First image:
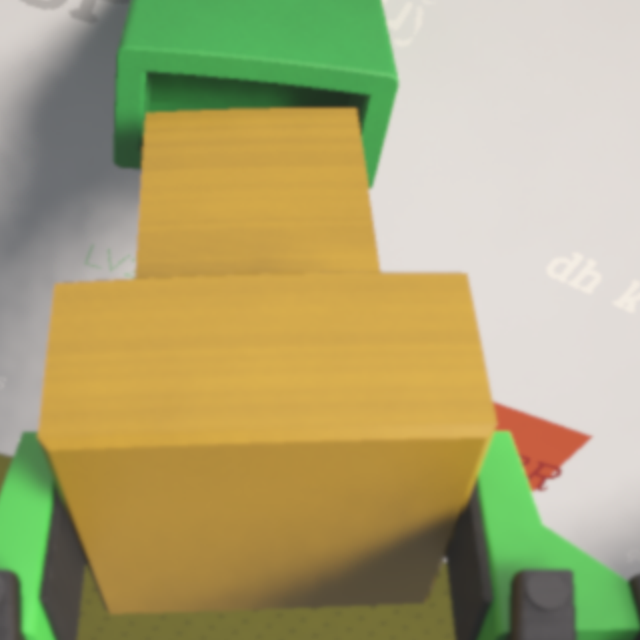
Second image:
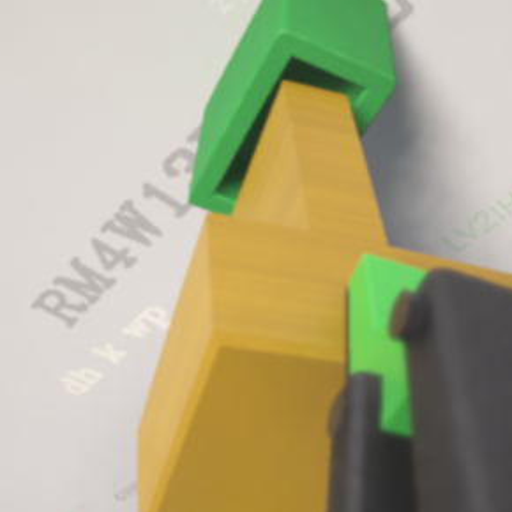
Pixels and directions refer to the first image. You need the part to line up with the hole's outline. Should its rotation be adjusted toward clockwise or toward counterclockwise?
It should be adjusted toward clockwise.
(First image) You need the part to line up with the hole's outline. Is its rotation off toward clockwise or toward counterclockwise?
It's off toward counterclockwise.
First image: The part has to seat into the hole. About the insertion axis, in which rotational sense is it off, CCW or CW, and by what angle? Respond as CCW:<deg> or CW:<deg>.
CCW:7
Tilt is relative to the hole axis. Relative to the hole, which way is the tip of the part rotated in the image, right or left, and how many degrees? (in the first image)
Left, 2 degrees
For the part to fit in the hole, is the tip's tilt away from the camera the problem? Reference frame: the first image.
No
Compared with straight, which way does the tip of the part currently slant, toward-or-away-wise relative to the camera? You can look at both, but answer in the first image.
Toward the camera
